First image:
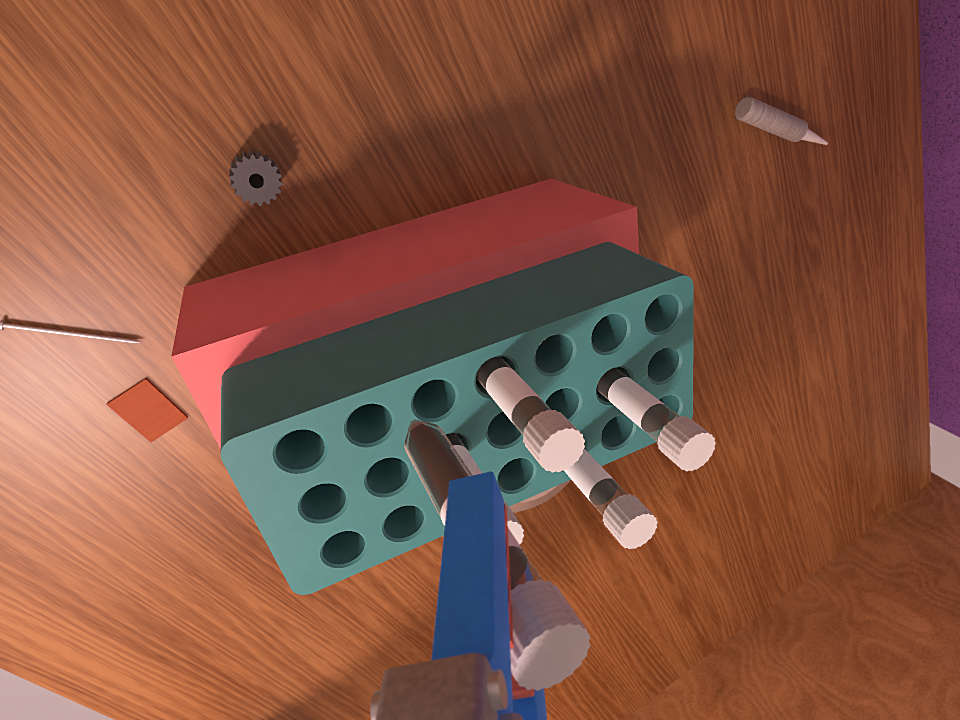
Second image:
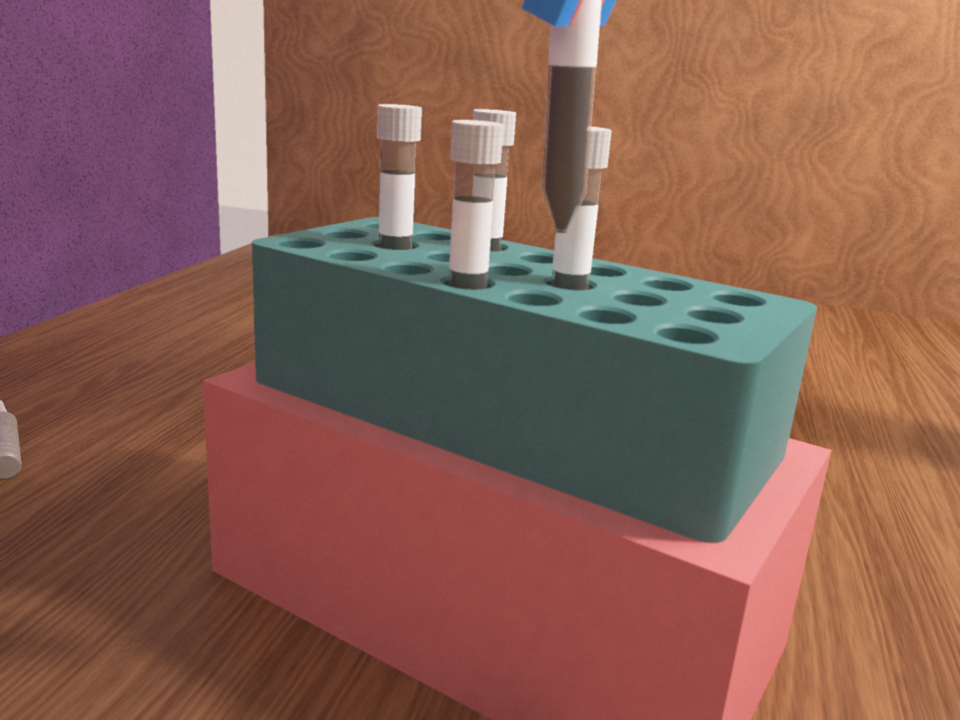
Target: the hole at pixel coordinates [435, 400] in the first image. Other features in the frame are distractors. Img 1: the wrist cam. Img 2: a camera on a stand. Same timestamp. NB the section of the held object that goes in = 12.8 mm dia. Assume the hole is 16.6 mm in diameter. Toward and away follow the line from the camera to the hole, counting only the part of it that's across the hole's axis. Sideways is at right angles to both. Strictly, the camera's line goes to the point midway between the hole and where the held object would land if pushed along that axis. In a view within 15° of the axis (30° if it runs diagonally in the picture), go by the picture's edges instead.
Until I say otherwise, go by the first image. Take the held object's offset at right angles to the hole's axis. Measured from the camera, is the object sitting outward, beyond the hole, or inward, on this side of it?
Inward
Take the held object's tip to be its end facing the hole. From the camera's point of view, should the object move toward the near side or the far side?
Toward the far side.
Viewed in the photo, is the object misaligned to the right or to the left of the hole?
Left
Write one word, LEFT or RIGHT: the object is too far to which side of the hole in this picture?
LEFT
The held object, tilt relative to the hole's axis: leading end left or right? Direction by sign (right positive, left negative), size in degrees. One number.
-1
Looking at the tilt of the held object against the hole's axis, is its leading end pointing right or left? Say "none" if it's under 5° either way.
none
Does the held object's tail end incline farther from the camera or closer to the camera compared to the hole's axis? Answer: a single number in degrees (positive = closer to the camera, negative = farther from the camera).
2
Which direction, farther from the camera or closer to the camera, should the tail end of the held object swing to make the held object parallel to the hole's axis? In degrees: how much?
2° farther
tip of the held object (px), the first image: [414, 424]
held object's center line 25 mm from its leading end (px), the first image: [438, 465]
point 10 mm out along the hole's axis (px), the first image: [443, 413]
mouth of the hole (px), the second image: [533, 297]
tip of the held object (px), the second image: [561, 231]
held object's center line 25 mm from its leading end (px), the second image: [566, 143]
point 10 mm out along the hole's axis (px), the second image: [536, 267]
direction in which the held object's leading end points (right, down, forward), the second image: [-0.03, 0.93, 0.37]
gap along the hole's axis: 2.48 cm
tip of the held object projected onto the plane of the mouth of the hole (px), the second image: [553, 313]
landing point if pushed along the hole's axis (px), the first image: [395, 388]
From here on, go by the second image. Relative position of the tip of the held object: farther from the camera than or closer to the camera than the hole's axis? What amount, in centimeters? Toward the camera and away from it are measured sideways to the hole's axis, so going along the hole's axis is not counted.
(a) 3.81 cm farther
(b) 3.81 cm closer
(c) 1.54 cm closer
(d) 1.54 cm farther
c
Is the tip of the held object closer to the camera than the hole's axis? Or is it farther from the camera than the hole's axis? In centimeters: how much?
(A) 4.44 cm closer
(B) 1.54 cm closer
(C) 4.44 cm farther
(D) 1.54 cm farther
B
